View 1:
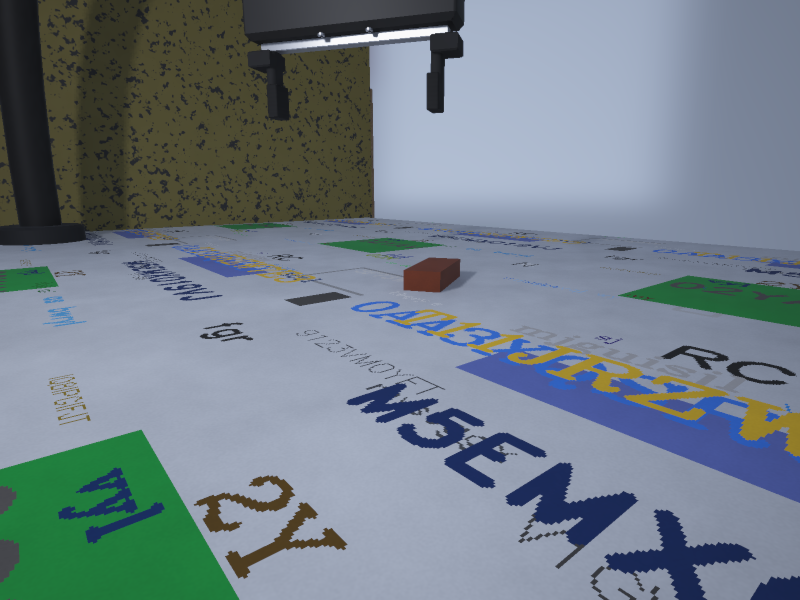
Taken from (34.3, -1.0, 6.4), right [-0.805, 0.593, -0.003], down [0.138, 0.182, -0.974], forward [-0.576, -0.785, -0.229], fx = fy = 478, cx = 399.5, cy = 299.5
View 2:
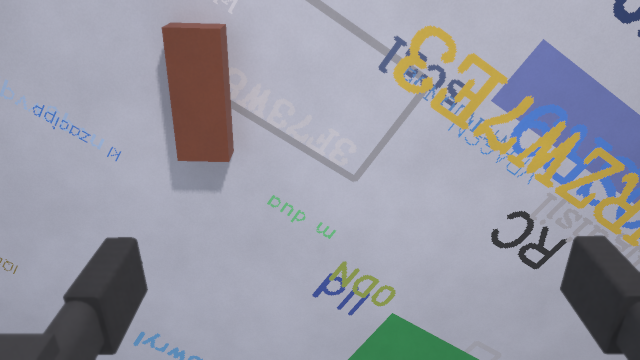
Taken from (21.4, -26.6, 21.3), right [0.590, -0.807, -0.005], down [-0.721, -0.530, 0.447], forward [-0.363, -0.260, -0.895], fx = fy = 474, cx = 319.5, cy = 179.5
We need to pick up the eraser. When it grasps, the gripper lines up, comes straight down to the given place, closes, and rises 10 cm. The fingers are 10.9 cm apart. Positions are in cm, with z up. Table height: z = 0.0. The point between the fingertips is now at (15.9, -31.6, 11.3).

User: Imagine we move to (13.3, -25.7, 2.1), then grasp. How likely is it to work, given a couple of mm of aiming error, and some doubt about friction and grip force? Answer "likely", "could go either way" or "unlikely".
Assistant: unlikely

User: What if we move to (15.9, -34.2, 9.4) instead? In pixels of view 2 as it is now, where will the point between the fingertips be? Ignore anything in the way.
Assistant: (415, 266)

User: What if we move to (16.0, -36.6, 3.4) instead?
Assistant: (435, 207)
